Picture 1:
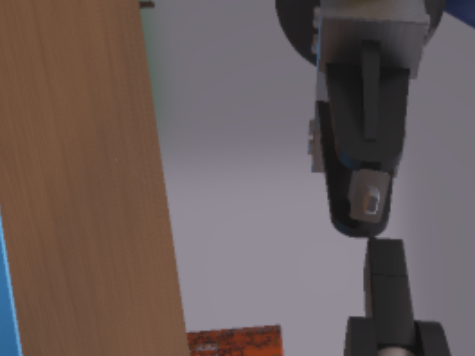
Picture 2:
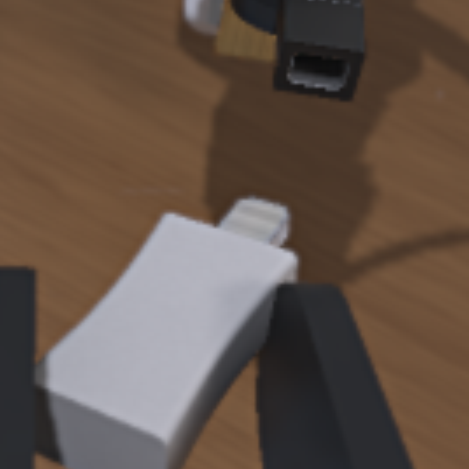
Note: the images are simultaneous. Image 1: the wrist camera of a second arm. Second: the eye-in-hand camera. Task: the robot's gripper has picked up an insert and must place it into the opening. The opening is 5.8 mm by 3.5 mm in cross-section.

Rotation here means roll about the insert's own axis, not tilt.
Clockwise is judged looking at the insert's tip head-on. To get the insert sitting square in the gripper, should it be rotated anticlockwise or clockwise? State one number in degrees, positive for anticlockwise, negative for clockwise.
+7
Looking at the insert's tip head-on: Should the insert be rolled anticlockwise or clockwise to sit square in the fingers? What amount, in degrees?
7° anticlockwise
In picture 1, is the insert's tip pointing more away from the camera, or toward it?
toward
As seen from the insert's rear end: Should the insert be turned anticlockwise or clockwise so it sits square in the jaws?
clockwise
